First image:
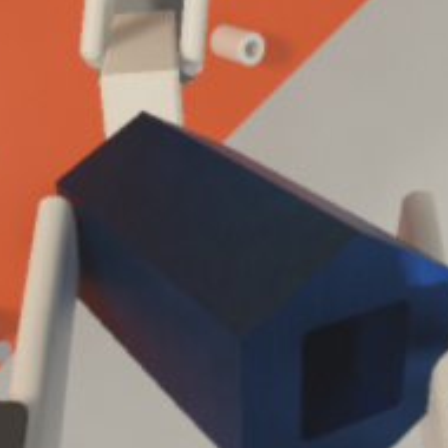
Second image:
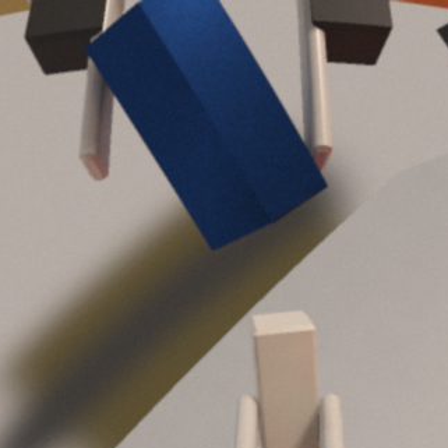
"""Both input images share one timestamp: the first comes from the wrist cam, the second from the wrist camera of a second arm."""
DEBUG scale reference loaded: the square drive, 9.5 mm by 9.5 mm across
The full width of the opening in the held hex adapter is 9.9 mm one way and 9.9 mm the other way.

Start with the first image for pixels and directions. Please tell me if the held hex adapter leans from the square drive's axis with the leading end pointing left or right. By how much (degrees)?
left, 25°
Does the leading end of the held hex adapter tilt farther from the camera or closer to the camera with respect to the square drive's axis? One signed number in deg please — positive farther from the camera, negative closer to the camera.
4
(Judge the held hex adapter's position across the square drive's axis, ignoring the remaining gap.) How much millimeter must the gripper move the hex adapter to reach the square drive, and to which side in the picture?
0.9 mm to the left
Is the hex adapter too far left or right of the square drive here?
right
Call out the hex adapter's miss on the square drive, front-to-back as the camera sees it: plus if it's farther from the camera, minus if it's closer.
+6.2 mm
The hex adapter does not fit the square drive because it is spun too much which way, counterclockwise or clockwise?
clockwise
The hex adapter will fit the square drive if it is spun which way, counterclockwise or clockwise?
counterclockwise
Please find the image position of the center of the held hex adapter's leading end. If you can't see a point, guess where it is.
(147, 213)
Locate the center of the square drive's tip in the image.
(142, 112)
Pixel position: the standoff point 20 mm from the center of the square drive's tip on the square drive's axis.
(139, 172)
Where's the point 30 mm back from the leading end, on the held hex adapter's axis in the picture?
(302, 331)
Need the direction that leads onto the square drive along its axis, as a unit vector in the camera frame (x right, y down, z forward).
[-0.08, -0.40, 0.91]
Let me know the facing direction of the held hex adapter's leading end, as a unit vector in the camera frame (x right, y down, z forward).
[-0.50, -0.32, 0.81]
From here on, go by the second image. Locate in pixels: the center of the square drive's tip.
(280, 319)
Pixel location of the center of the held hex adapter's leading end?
(267, 214)
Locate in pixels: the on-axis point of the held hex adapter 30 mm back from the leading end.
(171, 55)
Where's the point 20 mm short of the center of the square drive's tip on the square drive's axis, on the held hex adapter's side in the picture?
(271, 191)
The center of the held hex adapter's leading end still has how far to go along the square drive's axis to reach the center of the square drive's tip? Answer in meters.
0.0161 m
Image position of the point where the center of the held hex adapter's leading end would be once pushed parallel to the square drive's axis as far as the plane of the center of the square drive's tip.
(274, 309)
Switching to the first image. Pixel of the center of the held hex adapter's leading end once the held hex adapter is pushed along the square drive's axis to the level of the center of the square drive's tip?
(148, 160)
